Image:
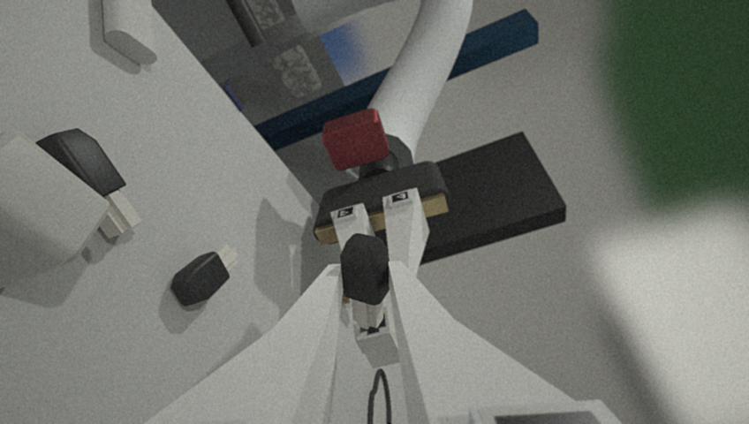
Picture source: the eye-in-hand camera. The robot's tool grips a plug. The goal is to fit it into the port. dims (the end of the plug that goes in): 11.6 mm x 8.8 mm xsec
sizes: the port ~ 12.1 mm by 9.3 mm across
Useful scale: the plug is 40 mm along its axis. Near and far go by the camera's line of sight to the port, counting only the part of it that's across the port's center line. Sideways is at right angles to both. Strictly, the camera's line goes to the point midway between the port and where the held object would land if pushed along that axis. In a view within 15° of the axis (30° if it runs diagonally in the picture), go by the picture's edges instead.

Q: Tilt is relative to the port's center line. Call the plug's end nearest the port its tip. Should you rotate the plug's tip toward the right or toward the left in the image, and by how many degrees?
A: Toward the right, 17.3°
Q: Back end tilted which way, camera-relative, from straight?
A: Away from the camera.
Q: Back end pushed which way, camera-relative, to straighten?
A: Toward the camera.
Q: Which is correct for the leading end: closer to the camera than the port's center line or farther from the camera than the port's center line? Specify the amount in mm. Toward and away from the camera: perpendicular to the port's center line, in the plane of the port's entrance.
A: Closer, 5.8 mm
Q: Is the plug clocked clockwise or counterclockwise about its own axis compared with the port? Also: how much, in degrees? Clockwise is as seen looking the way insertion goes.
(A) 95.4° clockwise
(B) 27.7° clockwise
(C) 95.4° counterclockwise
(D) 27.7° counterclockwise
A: B
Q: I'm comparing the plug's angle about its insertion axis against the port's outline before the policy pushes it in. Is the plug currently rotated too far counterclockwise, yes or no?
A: No.
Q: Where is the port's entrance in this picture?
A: (372, 323)
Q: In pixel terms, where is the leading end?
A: (368, 319)
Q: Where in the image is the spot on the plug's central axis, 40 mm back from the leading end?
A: (363, 241)
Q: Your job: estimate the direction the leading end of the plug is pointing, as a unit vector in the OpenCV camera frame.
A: [0.04, 0.88, 0.47]
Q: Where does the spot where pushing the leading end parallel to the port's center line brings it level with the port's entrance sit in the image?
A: (375, 333)
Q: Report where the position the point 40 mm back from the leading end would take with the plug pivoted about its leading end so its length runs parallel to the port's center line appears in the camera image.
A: (335, 254)
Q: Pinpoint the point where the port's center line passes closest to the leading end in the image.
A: (365, 309)
